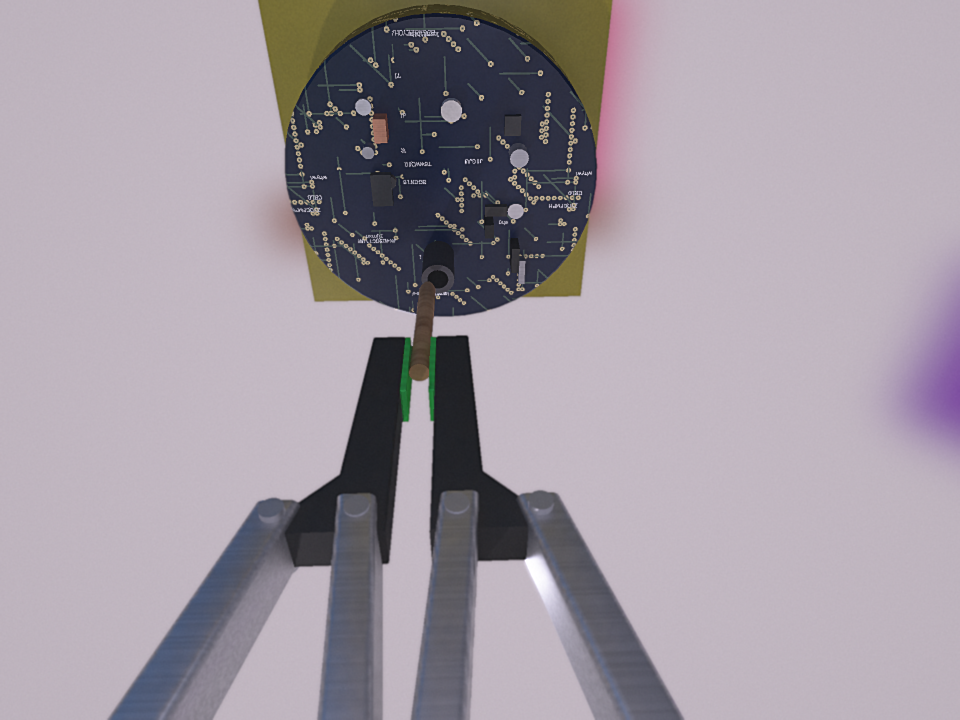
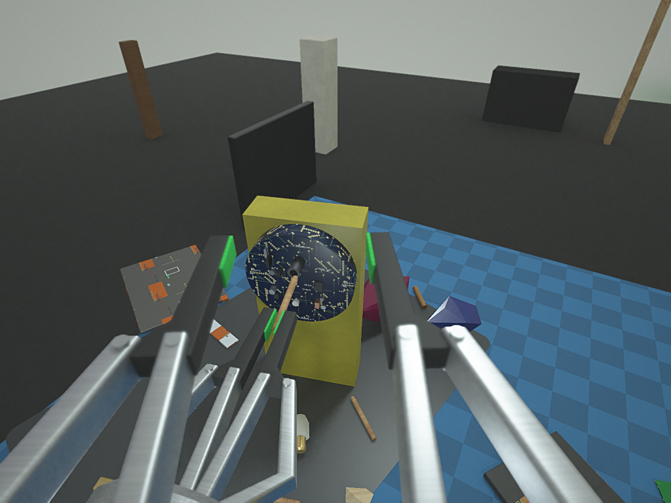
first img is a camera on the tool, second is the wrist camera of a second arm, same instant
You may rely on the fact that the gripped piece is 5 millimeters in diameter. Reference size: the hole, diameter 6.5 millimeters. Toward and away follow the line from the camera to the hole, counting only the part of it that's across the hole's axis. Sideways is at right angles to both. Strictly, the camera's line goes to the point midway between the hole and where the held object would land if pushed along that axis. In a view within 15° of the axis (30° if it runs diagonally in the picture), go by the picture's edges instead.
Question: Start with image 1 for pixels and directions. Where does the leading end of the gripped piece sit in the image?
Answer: (427, 286)
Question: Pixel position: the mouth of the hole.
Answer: (437, 279)
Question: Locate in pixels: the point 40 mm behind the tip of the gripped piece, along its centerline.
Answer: (421, 352)
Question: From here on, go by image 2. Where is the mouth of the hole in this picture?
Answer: (293, 273)
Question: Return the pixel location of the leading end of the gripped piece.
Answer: (295, 277)
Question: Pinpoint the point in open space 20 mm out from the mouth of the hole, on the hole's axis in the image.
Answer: (285, 290)
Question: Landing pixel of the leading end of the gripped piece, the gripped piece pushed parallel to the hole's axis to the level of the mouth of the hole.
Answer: (297, 273)
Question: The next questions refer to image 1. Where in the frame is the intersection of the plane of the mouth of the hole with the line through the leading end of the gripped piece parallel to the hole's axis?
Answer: (428, 279)
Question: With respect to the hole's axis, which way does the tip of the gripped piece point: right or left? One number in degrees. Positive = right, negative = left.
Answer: 1
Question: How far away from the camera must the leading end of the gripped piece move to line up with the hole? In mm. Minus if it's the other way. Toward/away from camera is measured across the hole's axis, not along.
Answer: -0.3
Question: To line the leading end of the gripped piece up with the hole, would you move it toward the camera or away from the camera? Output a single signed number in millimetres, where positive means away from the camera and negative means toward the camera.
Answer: -0.3
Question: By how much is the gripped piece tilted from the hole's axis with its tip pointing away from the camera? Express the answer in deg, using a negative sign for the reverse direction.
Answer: 6
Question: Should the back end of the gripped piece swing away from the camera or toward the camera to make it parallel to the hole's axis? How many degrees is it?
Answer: Away, 6 degrees
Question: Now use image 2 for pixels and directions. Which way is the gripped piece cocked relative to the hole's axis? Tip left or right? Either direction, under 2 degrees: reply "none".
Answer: Left
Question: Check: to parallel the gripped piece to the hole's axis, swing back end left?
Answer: Yes
